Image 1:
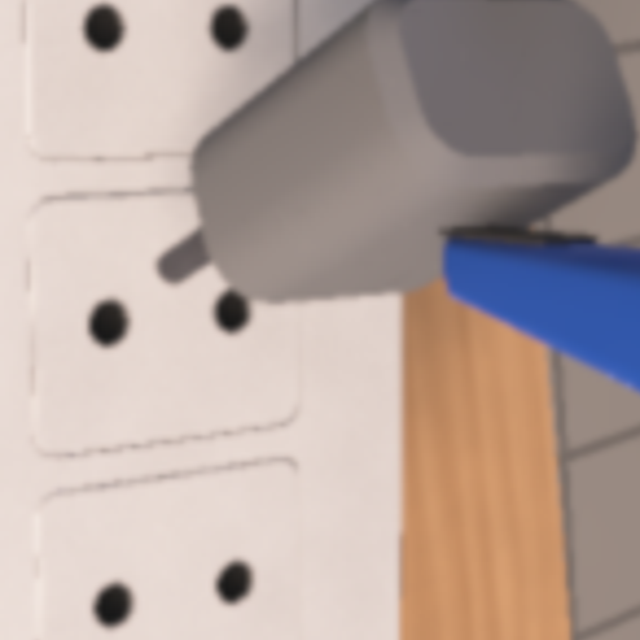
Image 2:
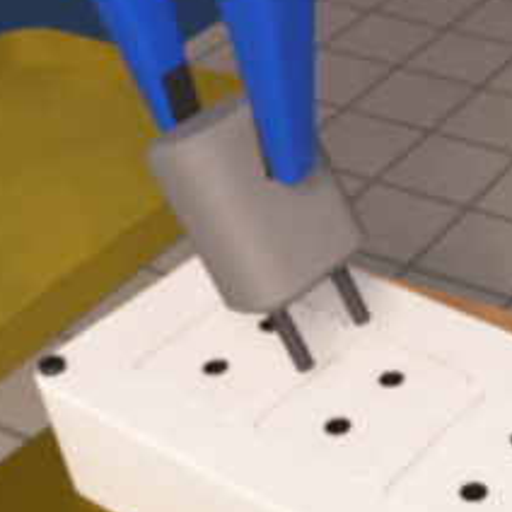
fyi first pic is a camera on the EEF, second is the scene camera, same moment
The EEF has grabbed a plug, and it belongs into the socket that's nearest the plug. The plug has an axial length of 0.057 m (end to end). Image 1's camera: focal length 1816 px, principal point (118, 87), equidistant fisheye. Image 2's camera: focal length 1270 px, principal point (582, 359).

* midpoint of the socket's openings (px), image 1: (172, 316)
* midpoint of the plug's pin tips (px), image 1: (235, 265)
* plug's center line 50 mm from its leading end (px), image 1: (478, 103)
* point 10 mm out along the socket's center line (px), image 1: (215, 325)
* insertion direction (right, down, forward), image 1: [-0.51, 0.00, 0.86]
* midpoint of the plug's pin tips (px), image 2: (336, 345)
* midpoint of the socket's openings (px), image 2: (365, 402)
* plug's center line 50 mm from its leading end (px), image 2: (232, 144)
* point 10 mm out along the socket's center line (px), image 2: (360, 369)
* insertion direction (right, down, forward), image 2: [-0.01, 0.76, 0.65]
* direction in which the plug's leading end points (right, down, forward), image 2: [0.35, 0.83, 0.44]
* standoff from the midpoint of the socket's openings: 12.6 mm
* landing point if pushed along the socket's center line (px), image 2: (342, 386)
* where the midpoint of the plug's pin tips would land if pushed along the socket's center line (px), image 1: (179, 257)

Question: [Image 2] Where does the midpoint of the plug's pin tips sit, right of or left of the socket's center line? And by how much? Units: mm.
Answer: left, 4.5 mm

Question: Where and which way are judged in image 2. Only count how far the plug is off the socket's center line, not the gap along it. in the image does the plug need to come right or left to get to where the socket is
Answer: right

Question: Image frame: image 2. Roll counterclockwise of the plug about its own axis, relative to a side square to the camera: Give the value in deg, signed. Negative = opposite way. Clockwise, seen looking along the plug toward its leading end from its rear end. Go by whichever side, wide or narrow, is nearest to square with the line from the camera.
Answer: 34

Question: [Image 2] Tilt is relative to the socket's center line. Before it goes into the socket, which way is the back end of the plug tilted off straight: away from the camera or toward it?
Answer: The back end is tilted 17° away from the camera.

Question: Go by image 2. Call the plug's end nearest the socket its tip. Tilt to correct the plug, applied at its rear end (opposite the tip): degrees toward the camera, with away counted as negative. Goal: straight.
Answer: 17°

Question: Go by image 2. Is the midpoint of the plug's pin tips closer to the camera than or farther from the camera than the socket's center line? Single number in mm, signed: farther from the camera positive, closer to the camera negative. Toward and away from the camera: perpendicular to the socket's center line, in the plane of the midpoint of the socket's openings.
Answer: 6.4

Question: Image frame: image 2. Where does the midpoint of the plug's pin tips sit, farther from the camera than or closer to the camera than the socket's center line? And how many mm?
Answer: farther, 6.4 mm

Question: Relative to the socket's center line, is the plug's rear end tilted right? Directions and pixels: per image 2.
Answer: no

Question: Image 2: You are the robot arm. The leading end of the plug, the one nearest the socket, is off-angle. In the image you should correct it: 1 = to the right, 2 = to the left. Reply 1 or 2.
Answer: 2

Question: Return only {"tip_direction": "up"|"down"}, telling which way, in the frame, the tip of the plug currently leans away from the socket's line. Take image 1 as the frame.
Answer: {"tip_direction": "down"}

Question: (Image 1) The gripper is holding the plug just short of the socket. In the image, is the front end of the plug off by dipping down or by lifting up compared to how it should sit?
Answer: down
